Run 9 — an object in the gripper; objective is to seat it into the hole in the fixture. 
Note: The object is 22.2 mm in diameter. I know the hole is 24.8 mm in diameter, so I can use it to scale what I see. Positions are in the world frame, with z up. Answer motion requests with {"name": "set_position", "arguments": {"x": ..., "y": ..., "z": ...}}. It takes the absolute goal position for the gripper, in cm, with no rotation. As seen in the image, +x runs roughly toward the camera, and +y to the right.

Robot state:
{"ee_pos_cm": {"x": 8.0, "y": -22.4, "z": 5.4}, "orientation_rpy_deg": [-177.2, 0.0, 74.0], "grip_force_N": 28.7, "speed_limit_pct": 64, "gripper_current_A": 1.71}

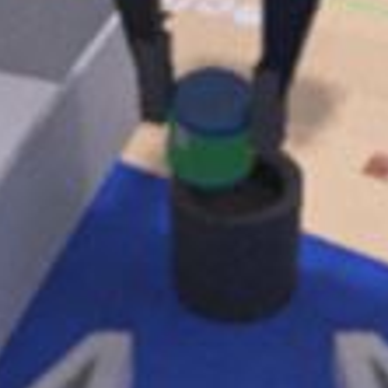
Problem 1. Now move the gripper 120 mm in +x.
{"name": "set_position", "arguments": {"x": 20.0, "y": -22.4, "z": 5.4}}
